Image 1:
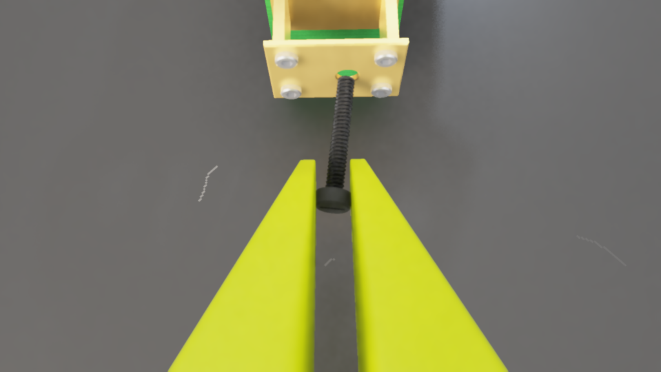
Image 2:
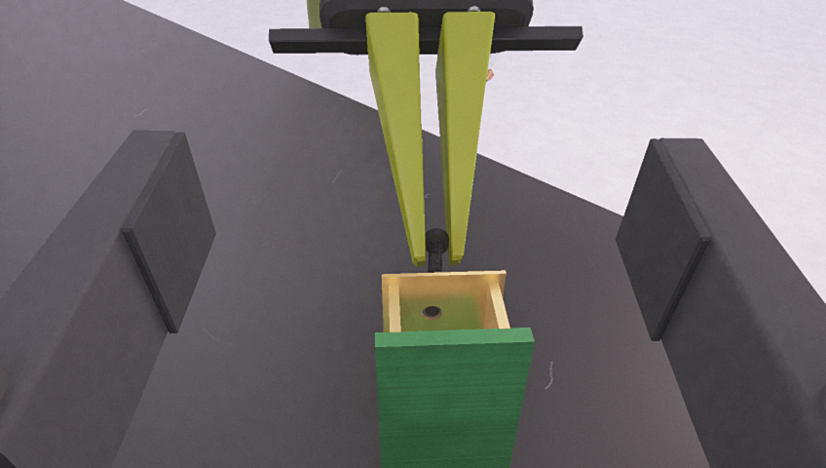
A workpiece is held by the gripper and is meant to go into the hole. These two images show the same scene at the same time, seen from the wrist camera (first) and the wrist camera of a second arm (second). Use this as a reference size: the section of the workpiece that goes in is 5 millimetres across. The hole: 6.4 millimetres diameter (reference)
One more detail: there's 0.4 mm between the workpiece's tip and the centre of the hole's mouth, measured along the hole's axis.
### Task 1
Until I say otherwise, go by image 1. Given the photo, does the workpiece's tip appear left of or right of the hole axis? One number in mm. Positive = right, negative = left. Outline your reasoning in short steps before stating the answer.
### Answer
Tip at (346, 79), hole at (347, 76)
Gap along the axis ≈ 0.4 mm
Pushed straight in, it lands at (346, 78)
Its miss has a component of 1.3 px left
Scale that way ≈ 3.57 px/mm
Offset = 1.3 / 3.57 = 0.4 mm
=> -0.4

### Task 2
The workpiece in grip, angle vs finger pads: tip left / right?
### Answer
right

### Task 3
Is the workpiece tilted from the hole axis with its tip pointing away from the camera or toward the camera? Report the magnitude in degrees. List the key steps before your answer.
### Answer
Tip at (346, 79)
30 mm back along its center line: (335, 179)
If it were straight, that would be at (349, 179)
The difference has a component of 0.4 px toward the camera
At about 1.33 px/mm, that's 0.4 / 1.33 = 0.3 mm
Its rear end leans asin(0.3 / 30) = 1° that way, so its tip points away from the camera
=> away, 1 deg

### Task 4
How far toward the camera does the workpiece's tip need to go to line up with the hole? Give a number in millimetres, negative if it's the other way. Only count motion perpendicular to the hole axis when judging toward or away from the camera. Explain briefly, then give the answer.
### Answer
Image 1: tip at (346, 79), hole at (347, 76)
Image 2: tip at (432, 311), hole at (431, 309)
Let g be the gap along the axis, d the offset away from image 1's camera, and s the offset to the right in image 1
s ≈ -0.4 mm
In image 1 it looks 1.0 mm out along the axis: 0.86 g + 0.5 d = 1.0
In image 2 it looks -0.6 mm out along the axis: 0.7 g - 0.7 d + 0.1 s = -0.6
Solving: g = 0.4 mm, d = 1.2 mm
=> +1.2

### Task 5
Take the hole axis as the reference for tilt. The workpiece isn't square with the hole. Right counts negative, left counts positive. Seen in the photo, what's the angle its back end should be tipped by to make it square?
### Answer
-7°

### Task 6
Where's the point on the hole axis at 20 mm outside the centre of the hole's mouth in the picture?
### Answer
(349, 141)

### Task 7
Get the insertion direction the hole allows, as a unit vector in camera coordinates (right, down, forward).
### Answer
[-0.02, -0.94, 0.34]

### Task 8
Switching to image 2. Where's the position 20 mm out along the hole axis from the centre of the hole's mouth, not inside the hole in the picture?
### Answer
(427, 268)

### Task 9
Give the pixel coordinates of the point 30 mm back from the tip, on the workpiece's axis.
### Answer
(435, 251)

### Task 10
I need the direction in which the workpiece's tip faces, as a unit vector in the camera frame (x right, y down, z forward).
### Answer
[-0.07, 0.61, -0.79]

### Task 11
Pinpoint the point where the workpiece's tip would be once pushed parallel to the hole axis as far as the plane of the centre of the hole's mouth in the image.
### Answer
(432, 312)

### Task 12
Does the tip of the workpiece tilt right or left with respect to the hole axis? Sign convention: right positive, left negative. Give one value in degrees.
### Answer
-7

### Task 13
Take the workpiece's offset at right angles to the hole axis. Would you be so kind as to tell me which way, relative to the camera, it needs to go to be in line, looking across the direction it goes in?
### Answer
Toward the camera

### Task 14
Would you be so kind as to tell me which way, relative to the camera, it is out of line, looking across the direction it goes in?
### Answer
Away from the camera
